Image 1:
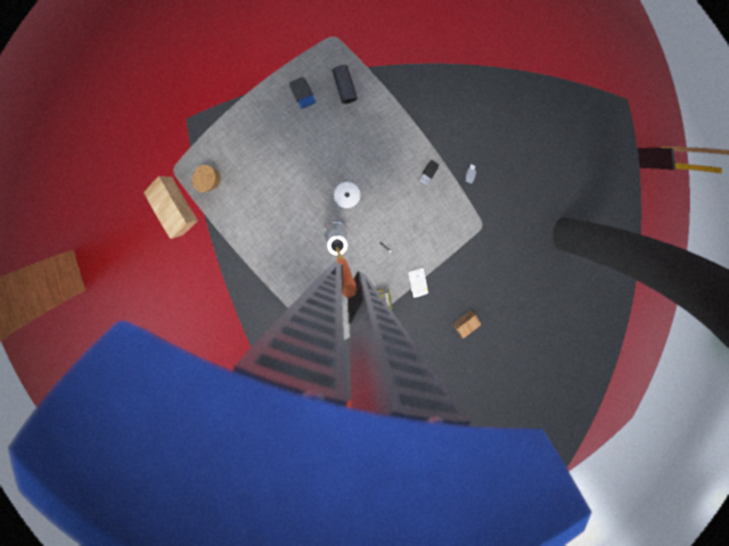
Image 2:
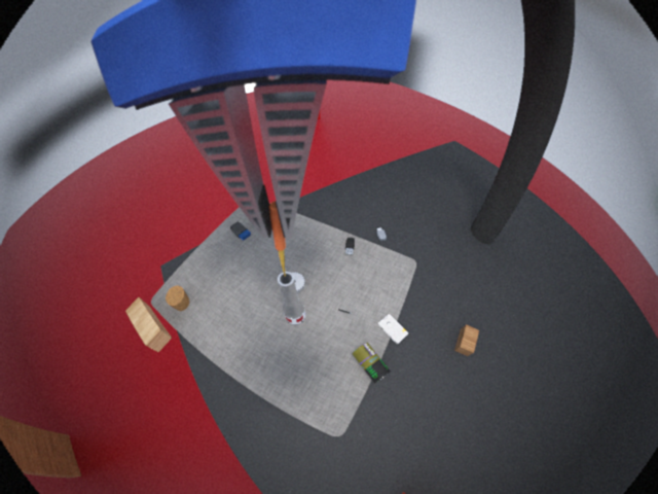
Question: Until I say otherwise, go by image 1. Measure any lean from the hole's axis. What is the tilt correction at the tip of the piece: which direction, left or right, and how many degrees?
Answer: Right, 2°
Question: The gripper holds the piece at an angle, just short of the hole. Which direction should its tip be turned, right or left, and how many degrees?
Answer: Right, 2 degrees
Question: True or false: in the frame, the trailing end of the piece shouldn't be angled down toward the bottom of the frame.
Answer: True
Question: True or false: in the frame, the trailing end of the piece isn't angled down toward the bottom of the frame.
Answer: False
